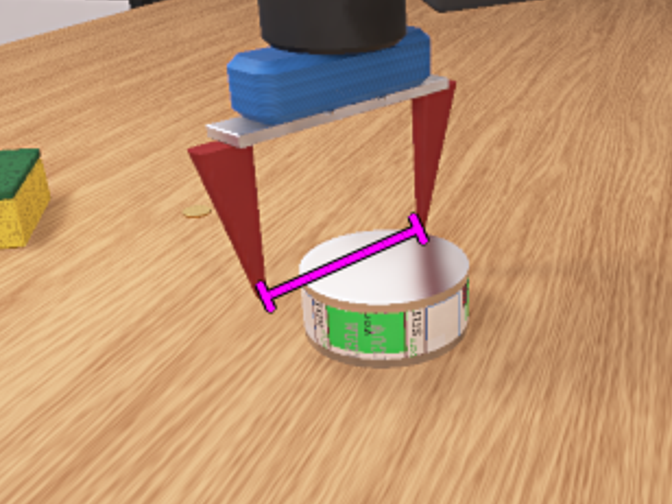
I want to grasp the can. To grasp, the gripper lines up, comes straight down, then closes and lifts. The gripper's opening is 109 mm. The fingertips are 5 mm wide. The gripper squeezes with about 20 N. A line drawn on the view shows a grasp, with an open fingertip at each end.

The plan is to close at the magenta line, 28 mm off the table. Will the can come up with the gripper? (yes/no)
no
